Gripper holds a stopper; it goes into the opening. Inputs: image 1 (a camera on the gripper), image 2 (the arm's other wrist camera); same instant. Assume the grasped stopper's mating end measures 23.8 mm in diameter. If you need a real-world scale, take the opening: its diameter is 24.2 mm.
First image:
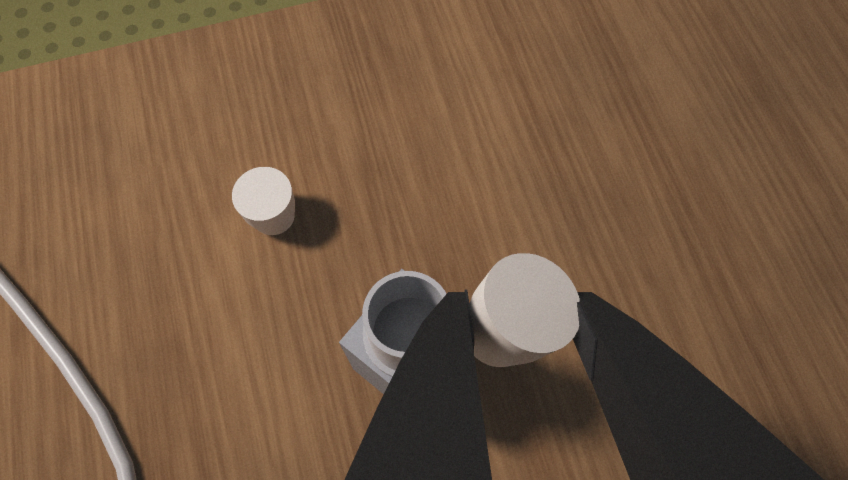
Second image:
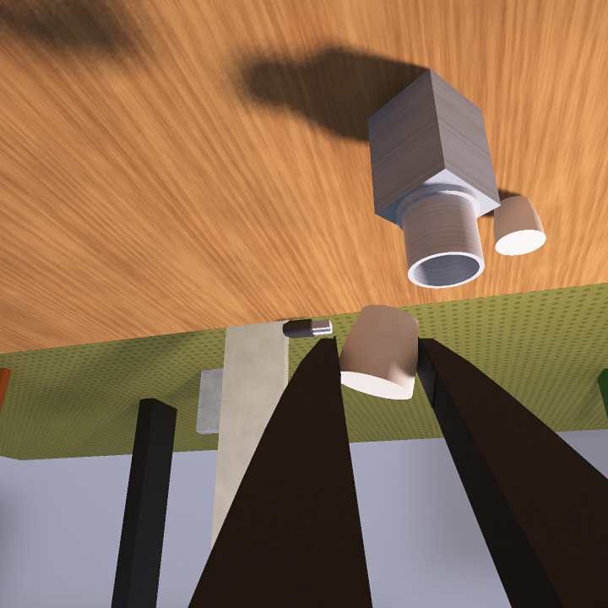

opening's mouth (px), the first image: (406, 313)
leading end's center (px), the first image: (495, 332)
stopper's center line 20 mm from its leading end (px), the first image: (526, 306)
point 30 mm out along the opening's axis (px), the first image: (404, 283)
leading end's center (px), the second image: (389, 317)
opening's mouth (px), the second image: (445, 271)
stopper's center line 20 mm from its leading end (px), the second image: (374, 374)
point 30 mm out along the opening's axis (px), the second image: (456, 347)
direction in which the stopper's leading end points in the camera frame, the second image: [0.29, -0.89, 0.35]
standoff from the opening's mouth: 23.9 mm
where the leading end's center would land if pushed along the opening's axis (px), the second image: (384, 254)
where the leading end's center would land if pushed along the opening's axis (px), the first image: (487, 351)

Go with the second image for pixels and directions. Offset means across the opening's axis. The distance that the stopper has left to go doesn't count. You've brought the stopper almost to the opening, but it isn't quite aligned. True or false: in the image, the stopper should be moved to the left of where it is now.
False

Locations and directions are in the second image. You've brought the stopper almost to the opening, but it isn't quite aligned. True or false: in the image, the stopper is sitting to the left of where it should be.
True

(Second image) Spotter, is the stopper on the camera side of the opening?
Yes

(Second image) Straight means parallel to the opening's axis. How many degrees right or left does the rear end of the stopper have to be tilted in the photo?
17° right.

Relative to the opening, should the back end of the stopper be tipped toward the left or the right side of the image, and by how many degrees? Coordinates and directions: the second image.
Toward the right side, 17 degrees

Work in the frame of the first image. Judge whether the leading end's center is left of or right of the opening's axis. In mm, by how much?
right, 24.5 mm
